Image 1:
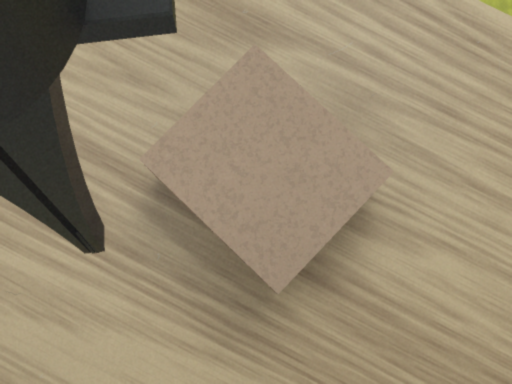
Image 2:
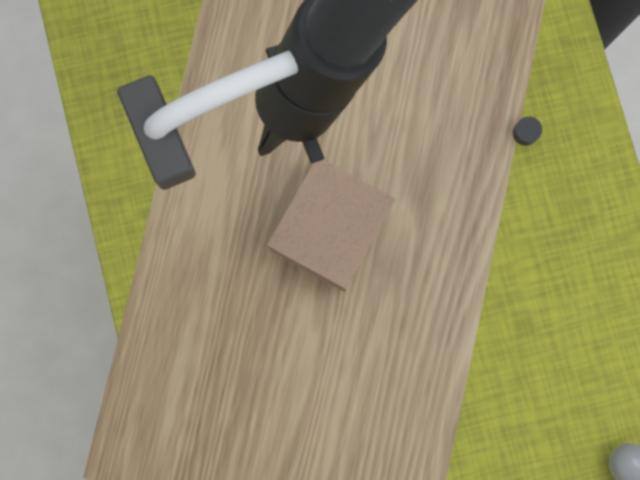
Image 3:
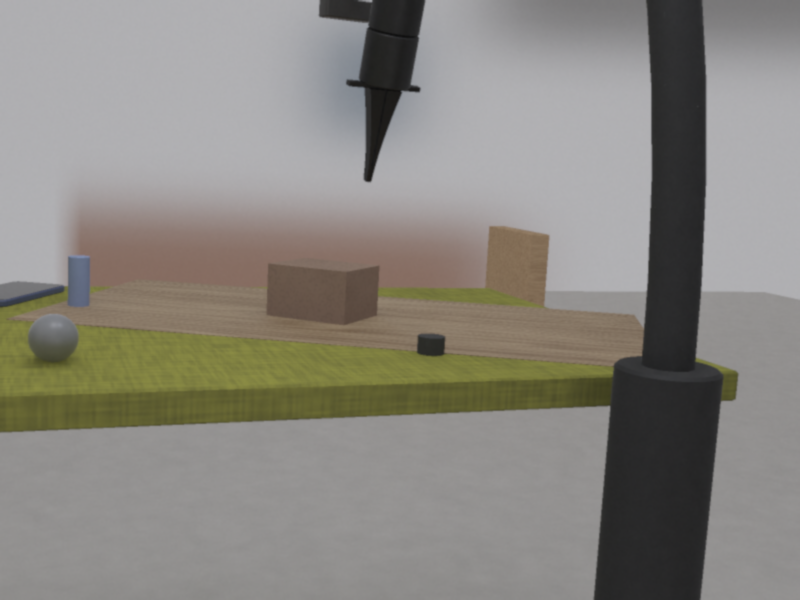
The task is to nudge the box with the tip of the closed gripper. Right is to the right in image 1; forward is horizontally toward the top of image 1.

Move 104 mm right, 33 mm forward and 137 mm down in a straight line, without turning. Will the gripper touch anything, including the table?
Yes.
